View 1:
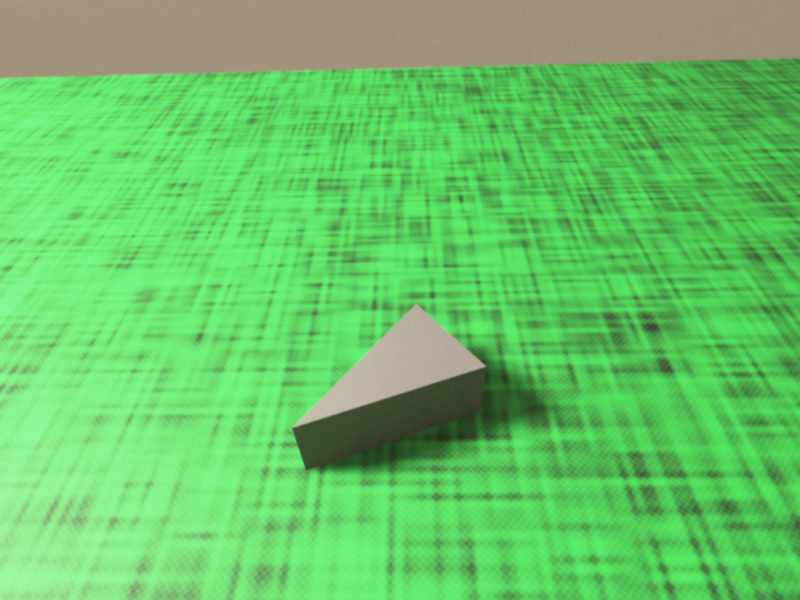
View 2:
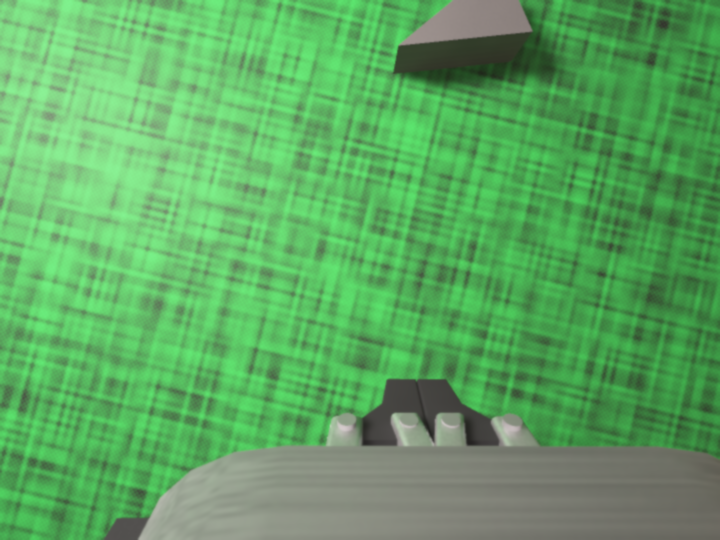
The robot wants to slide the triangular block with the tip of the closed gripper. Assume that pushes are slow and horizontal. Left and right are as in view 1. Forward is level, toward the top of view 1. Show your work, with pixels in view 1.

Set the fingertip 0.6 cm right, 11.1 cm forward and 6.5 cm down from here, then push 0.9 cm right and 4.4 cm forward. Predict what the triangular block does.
Center of mass: (402, 385)
Path: (431, 525) to (454, 387)
Looking along the push, its line passes 1.6 cm right of the center of mass.
Pushing on the right turns it counterclockwise.
Answer: It slides, and turns counterclockwise by about 25° (seen from above).
